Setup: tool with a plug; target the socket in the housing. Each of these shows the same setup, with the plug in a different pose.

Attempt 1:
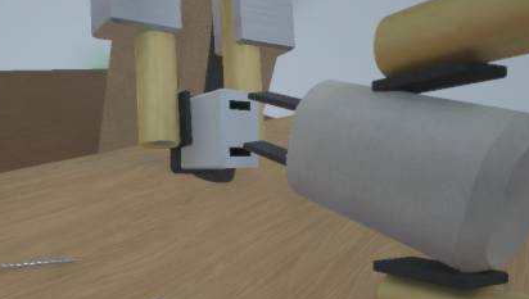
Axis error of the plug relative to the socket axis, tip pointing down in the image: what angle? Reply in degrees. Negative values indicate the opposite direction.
-19
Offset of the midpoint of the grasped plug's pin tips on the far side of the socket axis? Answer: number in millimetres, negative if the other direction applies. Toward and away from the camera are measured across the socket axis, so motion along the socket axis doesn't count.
-2.3
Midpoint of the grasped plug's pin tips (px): (254, 119)
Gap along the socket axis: 8.6 mm

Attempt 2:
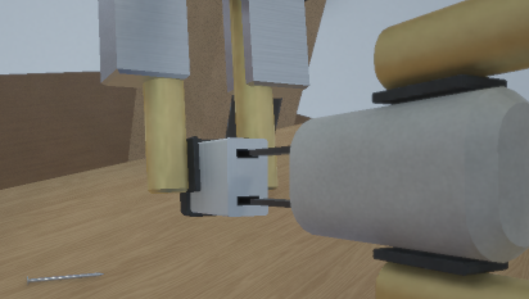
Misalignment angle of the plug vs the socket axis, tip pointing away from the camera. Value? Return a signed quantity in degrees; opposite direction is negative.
0
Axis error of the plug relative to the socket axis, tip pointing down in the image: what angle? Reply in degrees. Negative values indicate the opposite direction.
0
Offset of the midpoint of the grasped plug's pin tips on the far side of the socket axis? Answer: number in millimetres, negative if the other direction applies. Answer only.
0.0
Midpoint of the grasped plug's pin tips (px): (259, 177)
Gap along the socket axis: 4.7 mm

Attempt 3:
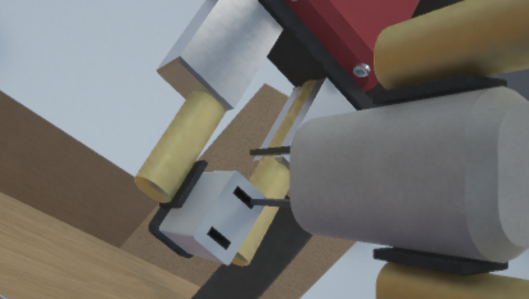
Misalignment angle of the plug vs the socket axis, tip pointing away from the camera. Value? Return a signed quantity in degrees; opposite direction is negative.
0
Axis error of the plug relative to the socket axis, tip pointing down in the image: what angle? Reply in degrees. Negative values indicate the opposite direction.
0
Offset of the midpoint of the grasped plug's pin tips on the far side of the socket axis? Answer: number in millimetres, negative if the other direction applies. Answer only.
7.5
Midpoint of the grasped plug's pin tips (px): (259, 177)
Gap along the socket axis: 0.4 mm

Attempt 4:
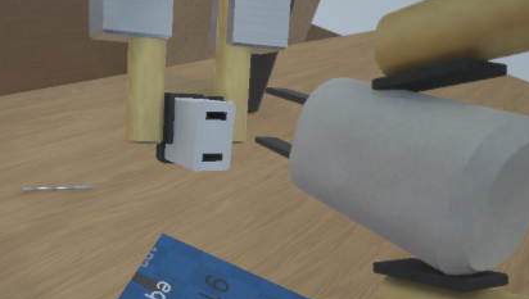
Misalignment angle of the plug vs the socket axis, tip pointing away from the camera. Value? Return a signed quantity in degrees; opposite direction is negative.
1
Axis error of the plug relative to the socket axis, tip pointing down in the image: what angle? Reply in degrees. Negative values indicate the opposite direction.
-8
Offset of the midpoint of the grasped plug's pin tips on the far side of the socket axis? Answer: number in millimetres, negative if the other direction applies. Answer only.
0.2
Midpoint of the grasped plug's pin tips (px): (269, 115)
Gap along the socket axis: 22.6 mm

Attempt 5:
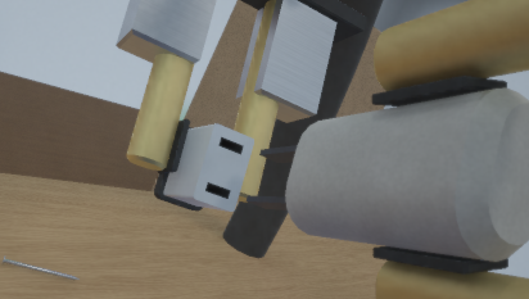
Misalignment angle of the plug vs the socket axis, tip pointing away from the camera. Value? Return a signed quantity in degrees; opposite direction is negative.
-1
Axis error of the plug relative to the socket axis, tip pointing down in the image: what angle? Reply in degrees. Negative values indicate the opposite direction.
2
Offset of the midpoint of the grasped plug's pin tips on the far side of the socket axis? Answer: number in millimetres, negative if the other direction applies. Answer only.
7.8
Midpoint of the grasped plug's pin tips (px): (262, 179)
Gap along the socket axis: 5.8 mm
